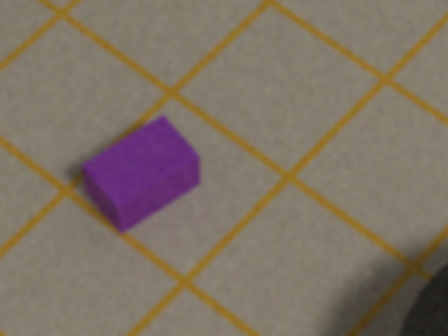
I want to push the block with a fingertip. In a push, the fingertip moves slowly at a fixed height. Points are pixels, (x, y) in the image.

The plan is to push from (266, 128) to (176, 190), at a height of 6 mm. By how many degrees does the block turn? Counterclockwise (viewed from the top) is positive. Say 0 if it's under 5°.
-34
